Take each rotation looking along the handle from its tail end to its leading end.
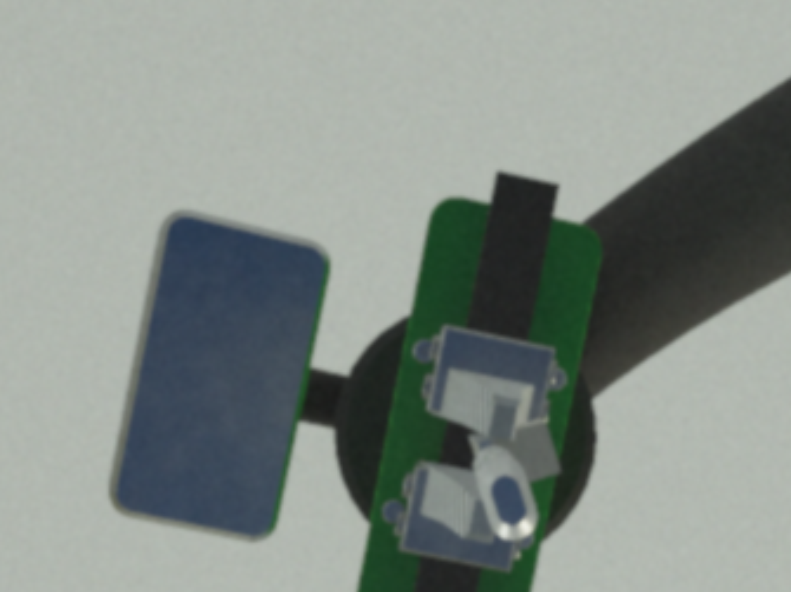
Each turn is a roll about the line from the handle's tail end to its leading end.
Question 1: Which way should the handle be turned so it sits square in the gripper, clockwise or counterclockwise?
counterclockwise
